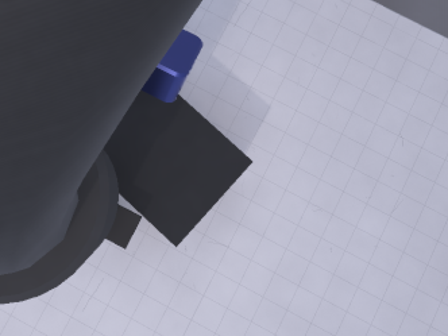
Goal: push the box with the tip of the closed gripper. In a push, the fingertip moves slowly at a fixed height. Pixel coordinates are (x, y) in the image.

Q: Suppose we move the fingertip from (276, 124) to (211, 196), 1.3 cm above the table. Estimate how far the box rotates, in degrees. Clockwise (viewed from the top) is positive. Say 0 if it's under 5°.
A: 33
